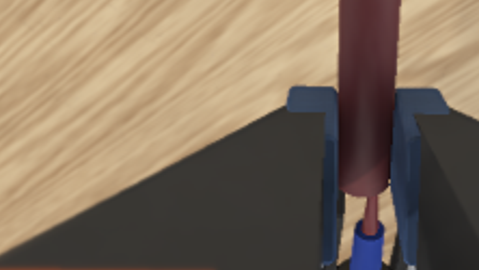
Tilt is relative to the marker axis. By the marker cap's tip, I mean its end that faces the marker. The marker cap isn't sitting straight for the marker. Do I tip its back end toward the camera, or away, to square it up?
Toward
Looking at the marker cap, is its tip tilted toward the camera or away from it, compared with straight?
toward
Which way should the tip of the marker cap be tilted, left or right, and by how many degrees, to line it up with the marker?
Left, 2 degrees
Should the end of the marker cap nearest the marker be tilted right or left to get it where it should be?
left
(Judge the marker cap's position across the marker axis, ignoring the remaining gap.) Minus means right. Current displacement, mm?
2.2 mm
